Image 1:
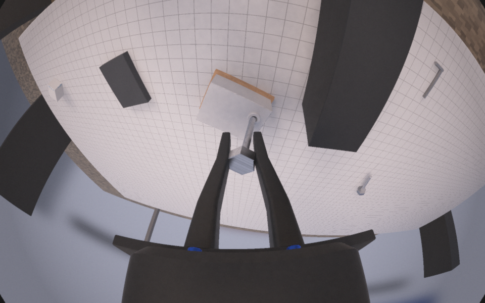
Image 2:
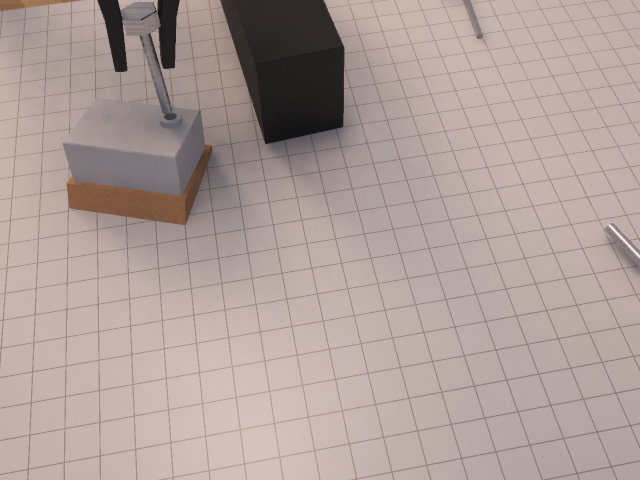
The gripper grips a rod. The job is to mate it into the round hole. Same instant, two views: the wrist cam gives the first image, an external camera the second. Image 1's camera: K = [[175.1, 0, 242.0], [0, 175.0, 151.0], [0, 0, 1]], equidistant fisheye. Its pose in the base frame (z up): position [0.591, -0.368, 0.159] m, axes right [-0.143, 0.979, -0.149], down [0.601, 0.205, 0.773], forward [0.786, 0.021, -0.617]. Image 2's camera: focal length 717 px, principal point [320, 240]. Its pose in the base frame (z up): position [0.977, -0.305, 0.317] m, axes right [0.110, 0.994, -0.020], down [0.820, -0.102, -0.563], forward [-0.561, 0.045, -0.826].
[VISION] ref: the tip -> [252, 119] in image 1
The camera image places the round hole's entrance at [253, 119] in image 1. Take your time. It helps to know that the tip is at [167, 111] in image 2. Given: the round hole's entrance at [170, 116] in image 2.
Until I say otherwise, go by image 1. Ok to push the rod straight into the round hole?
No. Swing the rod's tail end 6° to the right, pivoting on its tip. Move the rod 0.9 mm to the right and 1.3 mm away from the viewer. Then guide it straight in.
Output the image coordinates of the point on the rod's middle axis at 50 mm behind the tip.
[243, 156]
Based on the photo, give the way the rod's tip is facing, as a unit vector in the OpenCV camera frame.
[0.17, -0.65, 0.74]
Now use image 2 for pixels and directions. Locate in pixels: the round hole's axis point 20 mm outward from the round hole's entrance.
[165, 84]
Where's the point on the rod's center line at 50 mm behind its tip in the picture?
[142, 27]
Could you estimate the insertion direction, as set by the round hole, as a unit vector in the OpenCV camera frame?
[-0.02, 0.71, 0.71]
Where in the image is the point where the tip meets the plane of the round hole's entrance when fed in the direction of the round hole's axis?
[168, 115]
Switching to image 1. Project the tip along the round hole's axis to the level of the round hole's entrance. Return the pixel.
[252, 118]
